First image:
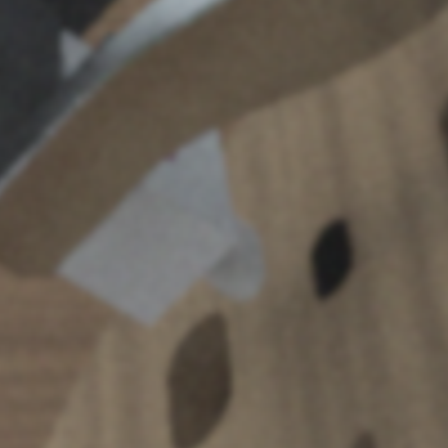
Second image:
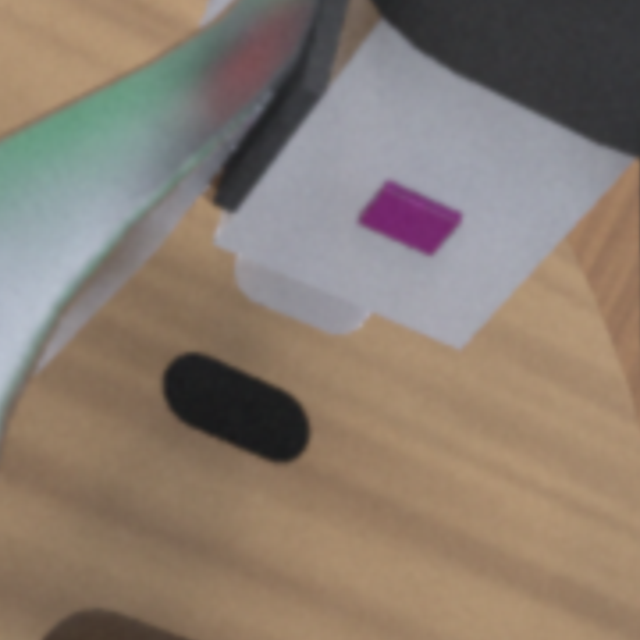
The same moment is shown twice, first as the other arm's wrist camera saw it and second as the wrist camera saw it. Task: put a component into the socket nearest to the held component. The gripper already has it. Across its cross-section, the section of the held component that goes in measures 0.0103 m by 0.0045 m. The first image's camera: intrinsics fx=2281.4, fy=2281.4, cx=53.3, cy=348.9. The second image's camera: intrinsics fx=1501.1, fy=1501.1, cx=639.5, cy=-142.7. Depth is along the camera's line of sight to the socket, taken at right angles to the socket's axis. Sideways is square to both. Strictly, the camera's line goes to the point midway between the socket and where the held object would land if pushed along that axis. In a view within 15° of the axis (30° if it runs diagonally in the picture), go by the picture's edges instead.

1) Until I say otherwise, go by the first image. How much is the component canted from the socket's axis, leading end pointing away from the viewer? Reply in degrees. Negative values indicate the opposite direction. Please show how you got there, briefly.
If it were straight, the component would be seen about 65° from end-on
It's seen about 61° from end-on
Its rear end leans 65 - 61 = 4° toward the viewer, so its leading end points away from the viewer
=> 4
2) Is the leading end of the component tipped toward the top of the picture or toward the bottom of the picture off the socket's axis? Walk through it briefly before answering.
Leading end at x=247, y=265
30 mm back along its center line: x=12, y=121
If it were straight, that would be at x=13, y=108
The difference has a component of 11.0 px toward the bottom of the picture
At about 10.47 px/mm, that's 11.0 / 10.47 = 1.1 mm
Its rear end leans asin(1.1 / 30) = 2° that way, so its leading end points toward the top of the picture
=> up
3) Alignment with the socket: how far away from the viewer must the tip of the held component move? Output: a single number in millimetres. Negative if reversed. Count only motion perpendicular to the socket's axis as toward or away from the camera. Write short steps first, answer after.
The first image: leading end at x=247, y=265, socket at x=331, y=257
The second image: leading end at x=297, y=293, socket at x=237, y=407
Let g be the gap along the axis, d the offset away from the first image's camera, and s the offset downward in the first image
s ≈ 5.4 mm
In the first image it looks 6.5 mm out along the axis: 0.89 g + 0.45 d - 0.01 s = 6.5
In the second image it looks -2.7 mm across the axis (down is positive): 0.61 d - 0.79 s = -2.7
Solving: g = 6.1 mm, d = 2.6 mm
=> -2.6
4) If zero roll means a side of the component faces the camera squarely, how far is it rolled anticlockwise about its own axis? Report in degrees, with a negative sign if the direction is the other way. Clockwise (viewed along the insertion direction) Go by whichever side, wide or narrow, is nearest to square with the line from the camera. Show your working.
Across its leading end, its midline runs from x=233, y=278 to x=261, y=251
Square to the camera, that would run from x=236, y=283 to x=258, y=247
So it's rolled about 28° clockwise
=> -28
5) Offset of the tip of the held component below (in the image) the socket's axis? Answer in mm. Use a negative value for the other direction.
5.4
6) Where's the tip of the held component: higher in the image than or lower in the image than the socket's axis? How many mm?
lower, 5.4 mm
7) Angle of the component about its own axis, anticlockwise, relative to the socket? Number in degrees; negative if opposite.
0
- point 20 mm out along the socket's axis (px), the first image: x=180, y=154
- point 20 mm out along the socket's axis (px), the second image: x=396, y=249
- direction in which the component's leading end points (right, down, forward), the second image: [-0.57, 0.70, 0.44]
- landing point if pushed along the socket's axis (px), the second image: x=254, y=338
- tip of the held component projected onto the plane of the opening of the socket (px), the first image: x=292, y=295
